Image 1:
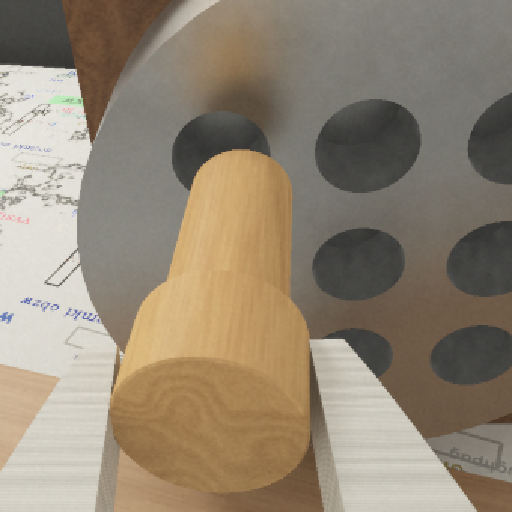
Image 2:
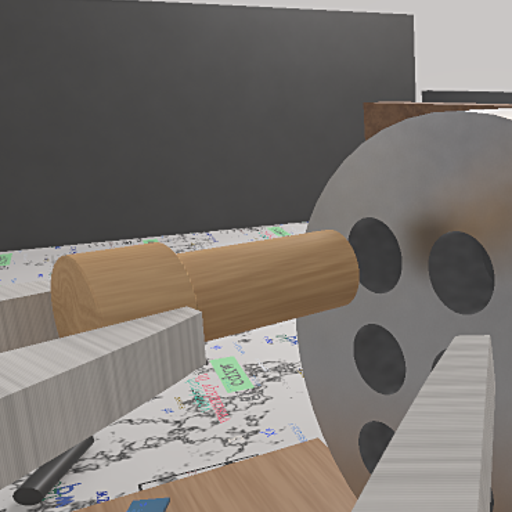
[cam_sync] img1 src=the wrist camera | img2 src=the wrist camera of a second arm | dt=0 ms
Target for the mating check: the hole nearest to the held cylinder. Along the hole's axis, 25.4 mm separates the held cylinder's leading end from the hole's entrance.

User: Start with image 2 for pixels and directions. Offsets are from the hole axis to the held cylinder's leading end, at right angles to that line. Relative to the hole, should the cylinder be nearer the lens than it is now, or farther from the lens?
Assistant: Farther

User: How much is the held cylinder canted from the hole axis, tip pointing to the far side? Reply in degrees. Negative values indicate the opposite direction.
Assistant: -3

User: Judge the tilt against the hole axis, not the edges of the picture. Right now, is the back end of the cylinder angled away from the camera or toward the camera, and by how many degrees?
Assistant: Away from the camera, 3 degrees

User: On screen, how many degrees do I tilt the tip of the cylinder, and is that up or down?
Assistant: 2°, up
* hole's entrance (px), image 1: (220, 158)
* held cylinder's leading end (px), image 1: (241, 195)
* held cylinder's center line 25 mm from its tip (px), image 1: (233, 247)
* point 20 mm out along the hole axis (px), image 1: (218, 191)
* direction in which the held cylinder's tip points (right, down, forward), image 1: [0.18, -0.62, 0.77]
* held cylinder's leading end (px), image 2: (334, 268)
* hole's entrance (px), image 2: (373, 255)
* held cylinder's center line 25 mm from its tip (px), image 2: (272, 281)
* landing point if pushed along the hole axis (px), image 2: (385, 254)
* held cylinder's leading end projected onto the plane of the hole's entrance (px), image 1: (241, 152)

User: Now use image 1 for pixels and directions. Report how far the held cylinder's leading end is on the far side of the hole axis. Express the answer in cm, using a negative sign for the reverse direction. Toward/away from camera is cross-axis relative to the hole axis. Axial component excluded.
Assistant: -0.2

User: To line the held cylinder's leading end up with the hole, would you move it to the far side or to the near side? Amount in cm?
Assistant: 0.2 cm to the far side

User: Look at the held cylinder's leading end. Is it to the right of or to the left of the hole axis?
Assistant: right
